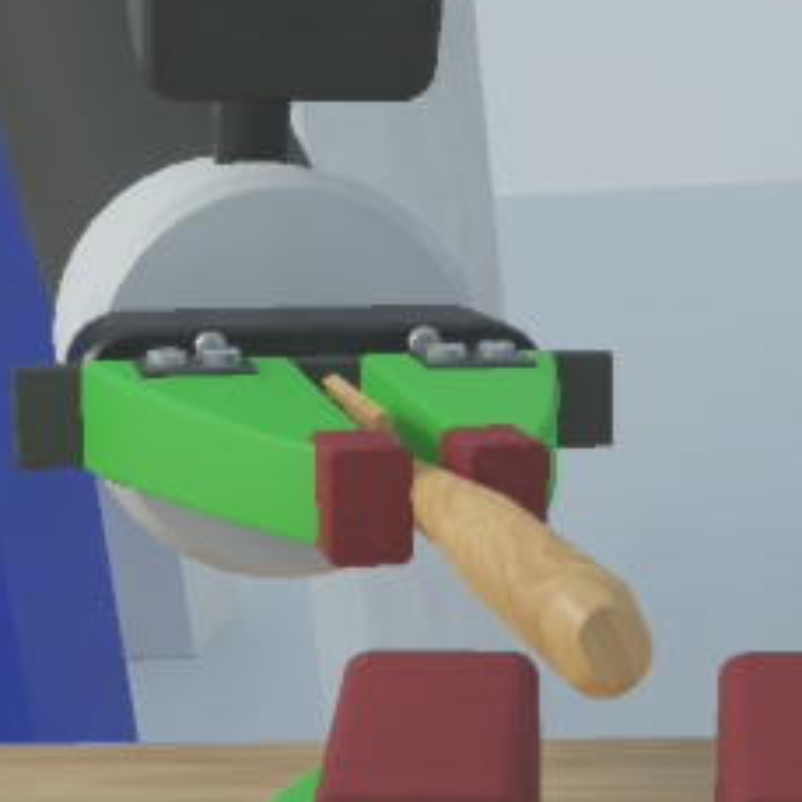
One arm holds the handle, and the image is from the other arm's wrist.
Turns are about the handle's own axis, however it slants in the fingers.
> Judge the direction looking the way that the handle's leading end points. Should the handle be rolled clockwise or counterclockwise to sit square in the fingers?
Counterclockwise
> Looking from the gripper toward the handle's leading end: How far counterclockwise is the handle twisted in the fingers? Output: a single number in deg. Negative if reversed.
-25
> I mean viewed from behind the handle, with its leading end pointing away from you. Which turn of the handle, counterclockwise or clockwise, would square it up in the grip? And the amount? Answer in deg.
Counterclockwise, 25°
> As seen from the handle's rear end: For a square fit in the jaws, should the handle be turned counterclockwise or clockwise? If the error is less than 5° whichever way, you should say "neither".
Counterclockwise
